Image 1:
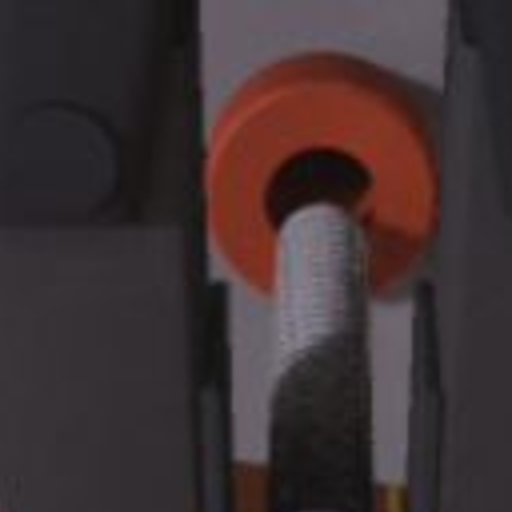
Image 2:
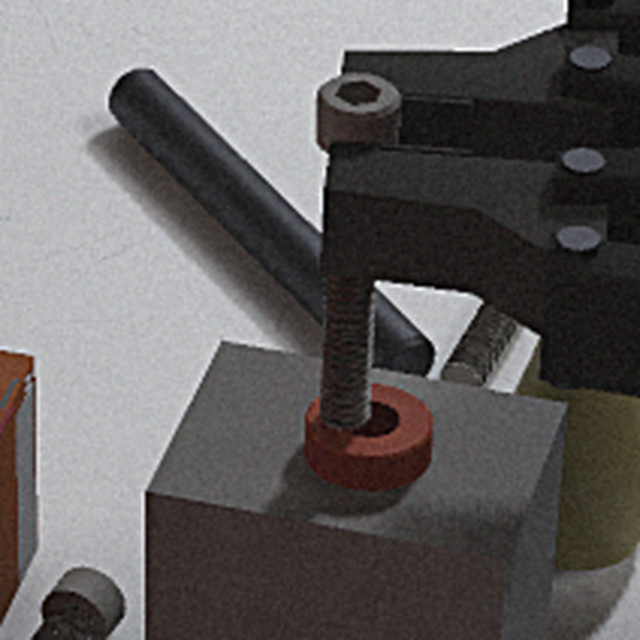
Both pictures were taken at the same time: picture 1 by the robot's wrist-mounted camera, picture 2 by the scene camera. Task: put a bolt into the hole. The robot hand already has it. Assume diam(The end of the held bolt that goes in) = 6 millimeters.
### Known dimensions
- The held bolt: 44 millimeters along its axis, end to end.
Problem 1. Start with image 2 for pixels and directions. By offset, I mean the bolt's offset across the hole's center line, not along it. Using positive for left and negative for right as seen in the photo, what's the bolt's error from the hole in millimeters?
+2.9 mm
